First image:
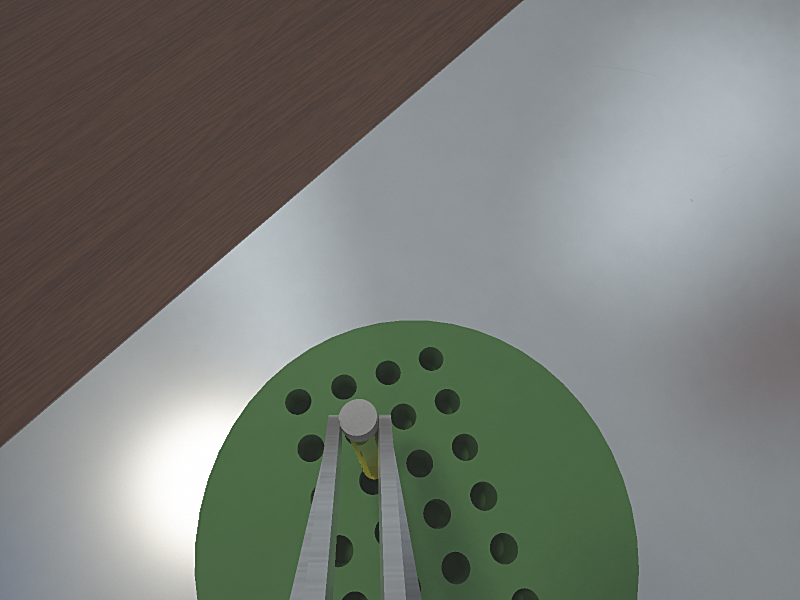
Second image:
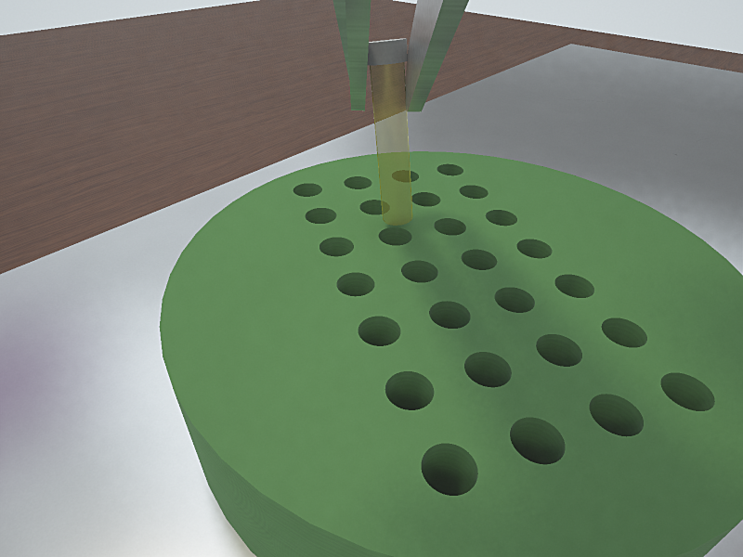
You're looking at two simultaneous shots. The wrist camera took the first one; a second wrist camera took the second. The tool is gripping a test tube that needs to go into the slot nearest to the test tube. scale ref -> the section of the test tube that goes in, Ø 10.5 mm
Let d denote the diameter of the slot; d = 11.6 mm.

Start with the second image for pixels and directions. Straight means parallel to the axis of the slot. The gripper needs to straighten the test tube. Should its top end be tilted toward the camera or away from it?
toward
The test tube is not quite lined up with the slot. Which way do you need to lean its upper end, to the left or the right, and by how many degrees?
To the right, 7.1°
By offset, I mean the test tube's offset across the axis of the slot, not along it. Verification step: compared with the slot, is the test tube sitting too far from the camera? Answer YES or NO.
YES
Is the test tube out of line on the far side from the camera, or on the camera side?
On the far side from the camera, 5.0 mm.
